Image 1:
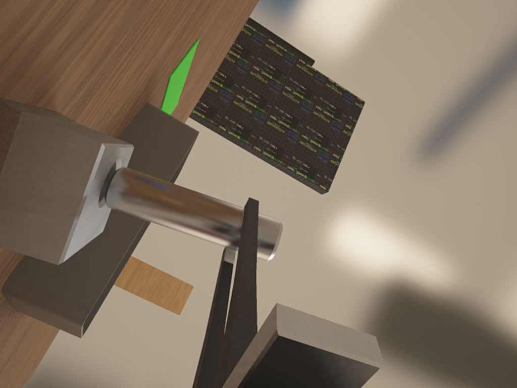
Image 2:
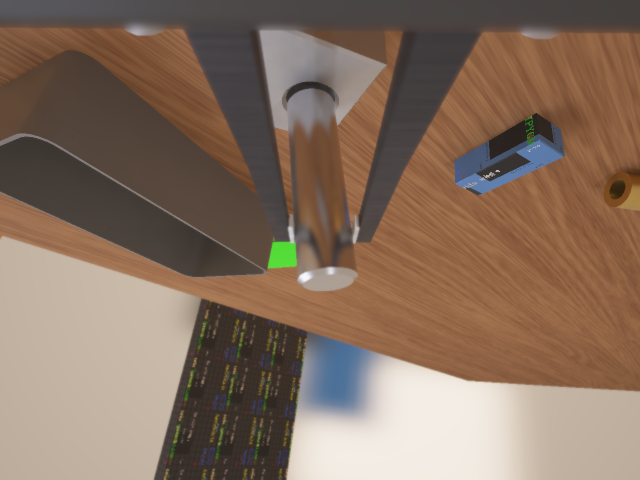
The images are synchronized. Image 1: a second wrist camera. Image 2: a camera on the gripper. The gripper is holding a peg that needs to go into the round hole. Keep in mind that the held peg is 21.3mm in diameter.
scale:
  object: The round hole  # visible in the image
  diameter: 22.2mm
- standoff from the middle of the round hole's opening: 2 mm

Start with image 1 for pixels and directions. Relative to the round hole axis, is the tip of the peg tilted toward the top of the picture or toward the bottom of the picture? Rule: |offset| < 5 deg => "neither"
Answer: neither
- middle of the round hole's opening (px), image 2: x=310, y=102
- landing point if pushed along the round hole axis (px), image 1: x=109, y=184
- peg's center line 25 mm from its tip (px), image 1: x=163, y=202
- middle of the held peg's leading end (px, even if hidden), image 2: x=310, y=104

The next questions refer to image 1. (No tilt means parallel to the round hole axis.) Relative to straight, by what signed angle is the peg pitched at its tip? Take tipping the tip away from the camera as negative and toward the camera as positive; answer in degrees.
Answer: -7°
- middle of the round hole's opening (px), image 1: x=110, y=183
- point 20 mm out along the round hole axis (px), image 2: x=310, y=139
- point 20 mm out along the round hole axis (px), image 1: x=150, y=197
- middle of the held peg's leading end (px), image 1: x=113, y=186
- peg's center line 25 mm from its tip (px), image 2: x=314, y=148
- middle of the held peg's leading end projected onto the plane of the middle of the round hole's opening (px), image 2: x=310, y=100

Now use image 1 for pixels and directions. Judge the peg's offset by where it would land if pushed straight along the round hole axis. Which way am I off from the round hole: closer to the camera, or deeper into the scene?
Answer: Closer to the camera.
